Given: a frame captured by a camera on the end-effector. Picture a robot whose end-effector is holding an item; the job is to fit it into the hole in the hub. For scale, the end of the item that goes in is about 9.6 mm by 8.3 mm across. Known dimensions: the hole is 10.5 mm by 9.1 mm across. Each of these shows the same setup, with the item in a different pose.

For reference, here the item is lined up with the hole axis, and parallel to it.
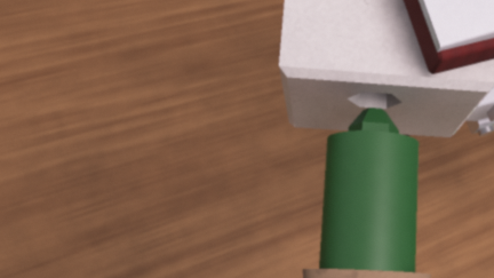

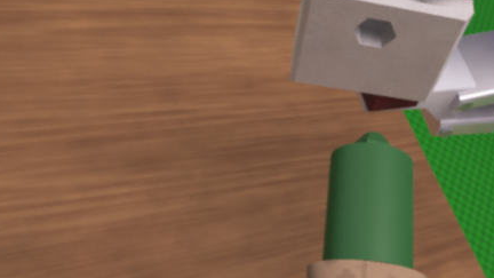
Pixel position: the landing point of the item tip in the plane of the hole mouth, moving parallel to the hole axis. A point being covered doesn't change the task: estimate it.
(374, 33)
